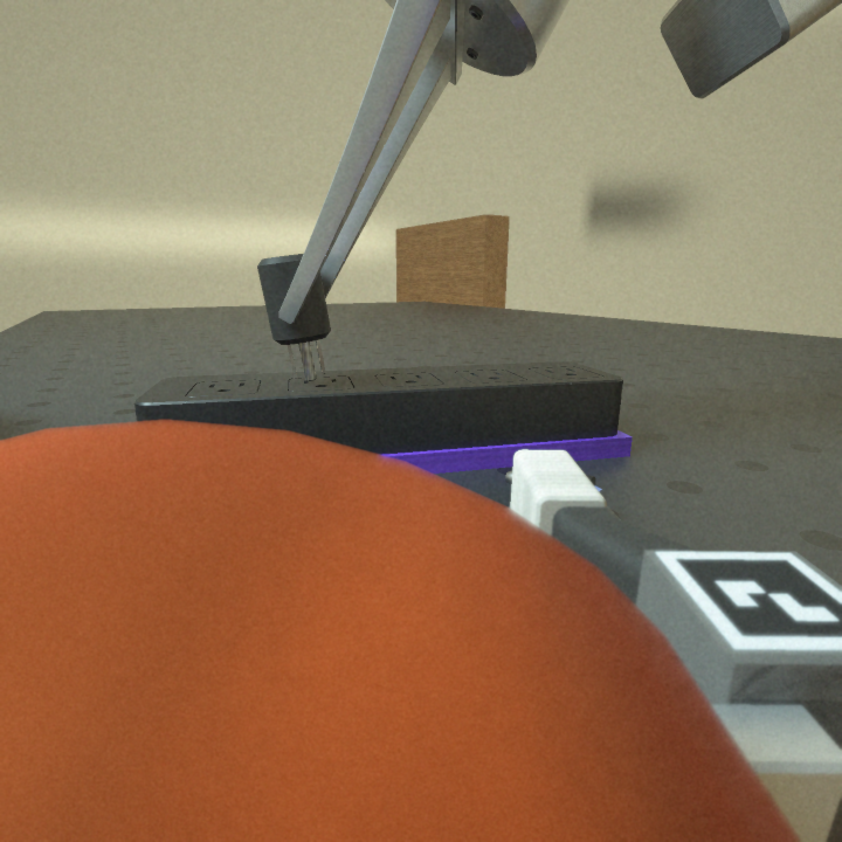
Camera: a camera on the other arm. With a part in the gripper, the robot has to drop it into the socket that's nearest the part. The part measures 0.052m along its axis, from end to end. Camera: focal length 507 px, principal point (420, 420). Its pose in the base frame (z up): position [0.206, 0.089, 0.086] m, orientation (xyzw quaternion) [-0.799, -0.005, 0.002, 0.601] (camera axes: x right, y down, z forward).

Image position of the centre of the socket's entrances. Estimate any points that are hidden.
(320, 383)
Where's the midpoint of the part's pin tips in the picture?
(310, 377)
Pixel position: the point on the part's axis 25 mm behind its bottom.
(299, 321)
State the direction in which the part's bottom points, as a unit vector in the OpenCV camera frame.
[0.13, 0.94, 0.31]
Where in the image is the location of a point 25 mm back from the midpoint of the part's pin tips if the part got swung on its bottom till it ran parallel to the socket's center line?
(307, 320)
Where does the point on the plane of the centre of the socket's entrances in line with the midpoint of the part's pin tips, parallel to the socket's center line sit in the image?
(311, 385)
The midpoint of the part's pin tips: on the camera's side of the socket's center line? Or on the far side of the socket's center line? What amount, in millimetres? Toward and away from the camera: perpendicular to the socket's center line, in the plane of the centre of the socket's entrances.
Can't tell exactly from this view: probably between 10 mm to the camera's side and 2 mm to the far side. A closer look or another angle would help.
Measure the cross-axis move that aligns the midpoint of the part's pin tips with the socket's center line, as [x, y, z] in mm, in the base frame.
[3.2, 5.5, 0.0]
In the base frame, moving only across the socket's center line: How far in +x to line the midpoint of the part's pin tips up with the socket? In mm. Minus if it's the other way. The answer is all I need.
3
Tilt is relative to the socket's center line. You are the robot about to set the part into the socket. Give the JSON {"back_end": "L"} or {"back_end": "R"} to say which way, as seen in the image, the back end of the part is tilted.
{"back_end": "L"}
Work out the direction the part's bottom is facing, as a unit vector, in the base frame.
[0.13, 0.04, -0.99]
